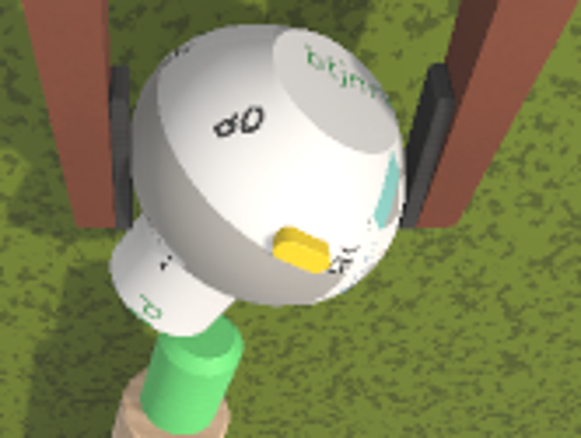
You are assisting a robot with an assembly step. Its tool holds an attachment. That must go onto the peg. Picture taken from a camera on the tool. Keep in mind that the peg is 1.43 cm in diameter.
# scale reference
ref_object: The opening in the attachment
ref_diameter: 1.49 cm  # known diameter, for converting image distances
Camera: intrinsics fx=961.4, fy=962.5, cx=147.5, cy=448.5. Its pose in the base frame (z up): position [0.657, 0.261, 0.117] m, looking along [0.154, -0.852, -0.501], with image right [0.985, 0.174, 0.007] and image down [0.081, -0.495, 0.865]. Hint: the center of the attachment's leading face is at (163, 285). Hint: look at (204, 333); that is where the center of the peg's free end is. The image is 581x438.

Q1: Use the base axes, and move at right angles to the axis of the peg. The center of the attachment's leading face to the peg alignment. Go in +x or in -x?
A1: +x
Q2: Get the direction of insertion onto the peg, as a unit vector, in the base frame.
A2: [0.00, -1.00, 0.00]
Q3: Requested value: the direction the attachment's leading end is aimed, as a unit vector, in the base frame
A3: [-0.33, -0.94, 0.00]
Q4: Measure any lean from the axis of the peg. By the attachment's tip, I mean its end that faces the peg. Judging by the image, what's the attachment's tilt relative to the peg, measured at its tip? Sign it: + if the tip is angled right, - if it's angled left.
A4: -19°
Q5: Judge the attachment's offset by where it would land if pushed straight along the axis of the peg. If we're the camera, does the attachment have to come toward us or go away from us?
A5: away from us
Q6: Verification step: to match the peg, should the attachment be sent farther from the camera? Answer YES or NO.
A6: YES
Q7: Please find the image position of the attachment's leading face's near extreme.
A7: (150, 327)
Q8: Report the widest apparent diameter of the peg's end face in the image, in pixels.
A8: 62
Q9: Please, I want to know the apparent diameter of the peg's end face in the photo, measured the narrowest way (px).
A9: 48
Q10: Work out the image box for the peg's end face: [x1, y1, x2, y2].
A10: [174, 308, 234, 358]
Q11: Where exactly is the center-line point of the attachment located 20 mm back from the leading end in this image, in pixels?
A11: (236, 203)
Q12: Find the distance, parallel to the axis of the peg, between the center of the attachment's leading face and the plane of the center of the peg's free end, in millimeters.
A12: 11.0 mm
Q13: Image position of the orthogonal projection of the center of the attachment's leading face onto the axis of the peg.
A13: (220, 290)
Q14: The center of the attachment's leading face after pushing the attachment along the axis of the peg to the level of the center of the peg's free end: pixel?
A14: (150, 328)
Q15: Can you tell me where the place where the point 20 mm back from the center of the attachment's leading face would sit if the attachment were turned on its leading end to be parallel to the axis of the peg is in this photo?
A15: (191, 190)
